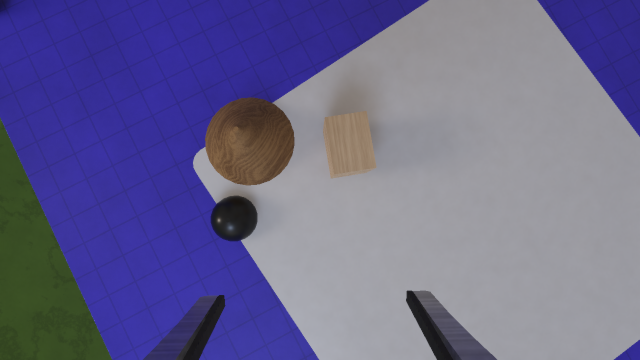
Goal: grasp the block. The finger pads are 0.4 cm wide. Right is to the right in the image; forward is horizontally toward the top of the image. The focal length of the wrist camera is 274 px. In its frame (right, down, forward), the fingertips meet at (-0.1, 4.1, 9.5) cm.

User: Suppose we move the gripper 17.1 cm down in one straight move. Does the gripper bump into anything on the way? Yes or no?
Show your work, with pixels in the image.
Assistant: Path of the gripper's tip: (316, 297) to (315, 233)
Height above the table: 15.6 cm to -1.6 cm
After 15.6 cm, a finger hits the table at (279, 238).
Answer: Yes

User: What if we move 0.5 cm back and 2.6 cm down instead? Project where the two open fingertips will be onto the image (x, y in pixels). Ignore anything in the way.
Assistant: (244, 288) and (386, 285)

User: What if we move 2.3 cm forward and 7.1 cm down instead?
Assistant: (264, 218) and (366, 216)

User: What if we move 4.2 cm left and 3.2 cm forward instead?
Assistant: (105, 205) and (285, 202)

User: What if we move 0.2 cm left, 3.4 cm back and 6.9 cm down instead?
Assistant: (258, 316) and (364, 313)
